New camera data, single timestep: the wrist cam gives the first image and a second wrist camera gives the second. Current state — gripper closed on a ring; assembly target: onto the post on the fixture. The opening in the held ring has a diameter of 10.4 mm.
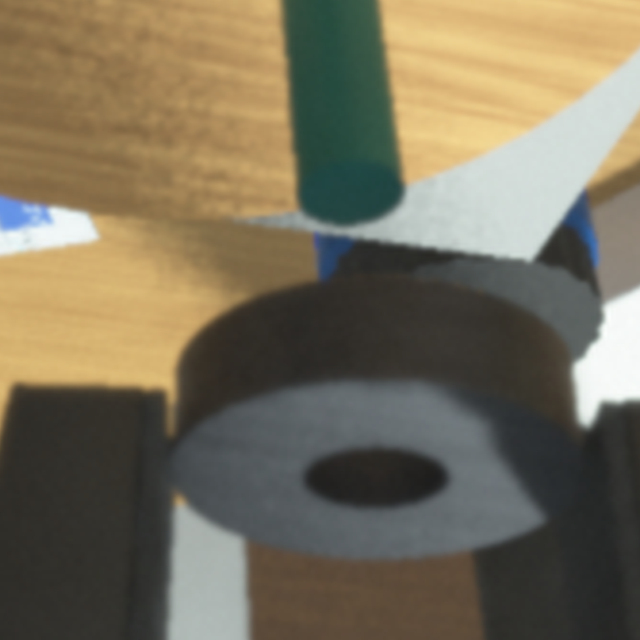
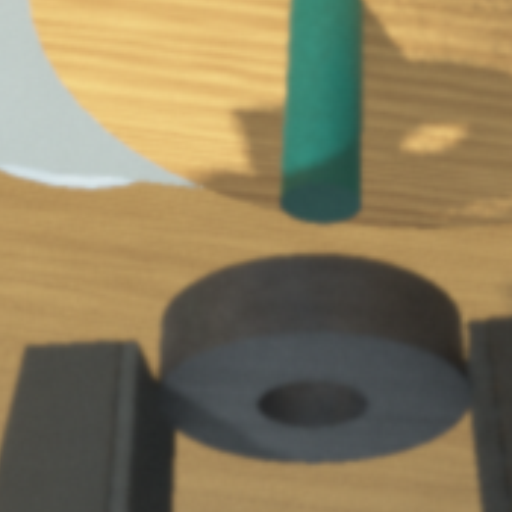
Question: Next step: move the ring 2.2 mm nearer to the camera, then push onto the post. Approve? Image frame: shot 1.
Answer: No. Tilt the ring's tail end 4° to the right and 2° nearer to the camera, pivoting on its leading end. Then make that move, and push it straight on.
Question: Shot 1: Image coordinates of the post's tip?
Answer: [351, 194]
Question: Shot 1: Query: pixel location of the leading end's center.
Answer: [372, 377]
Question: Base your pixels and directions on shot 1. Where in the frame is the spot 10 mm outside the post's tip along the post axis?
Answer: [363, 303]
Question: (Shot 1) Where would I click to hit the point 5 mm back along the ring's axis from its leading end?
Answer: [374, 441]
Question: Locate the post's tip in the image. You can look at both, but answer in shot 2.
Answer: [320, 204]
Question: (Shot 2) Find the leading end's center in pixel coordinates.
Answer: [310, 328]
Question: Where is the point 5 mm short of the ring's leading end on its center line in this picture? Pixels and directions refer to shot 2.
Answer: [311, 376]
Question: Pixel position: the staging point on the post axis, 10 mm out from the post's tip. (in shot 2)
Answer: [318, 291]
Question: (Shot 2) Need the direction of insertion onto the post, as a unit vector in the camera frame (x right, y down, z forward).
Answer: [0.08, -0.81, 0.58]
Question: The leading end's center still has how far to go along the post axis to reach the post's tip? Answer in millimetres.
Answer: 14.9 mm
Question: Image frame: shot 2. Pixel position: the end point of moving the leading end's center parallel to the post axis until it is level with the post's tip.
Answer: [314, 194]
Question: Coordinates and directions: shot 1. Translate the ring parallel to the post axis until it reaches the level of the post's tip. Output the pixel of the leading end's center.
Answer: [354, 210]
